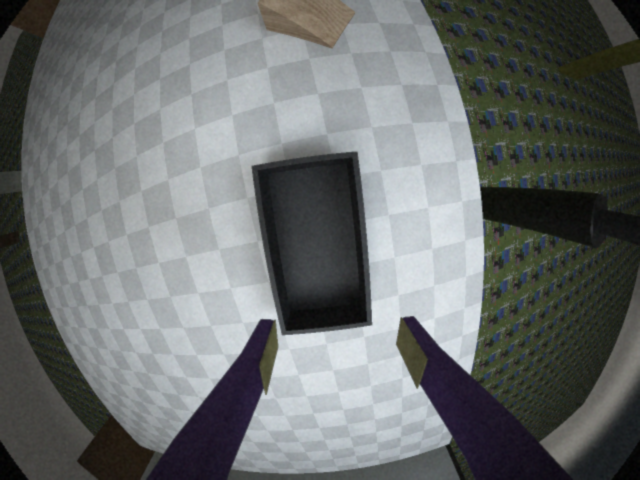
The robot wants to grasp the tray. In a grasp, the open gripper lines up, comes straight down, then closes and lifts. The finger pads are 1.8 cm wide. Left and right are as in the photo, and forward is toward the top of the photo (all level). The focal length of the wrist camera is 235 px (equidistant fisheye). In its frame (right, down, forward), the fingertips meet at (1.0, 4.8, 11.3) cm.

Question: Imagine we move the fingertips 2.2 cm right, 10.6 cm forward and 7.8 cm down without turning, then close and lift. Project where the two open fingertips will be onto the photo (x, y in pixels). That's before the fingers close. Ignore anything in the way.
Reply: (319, 145) and (399, 149)

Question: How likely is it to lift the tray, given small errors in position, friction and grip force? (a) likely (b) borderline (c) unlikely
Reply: c
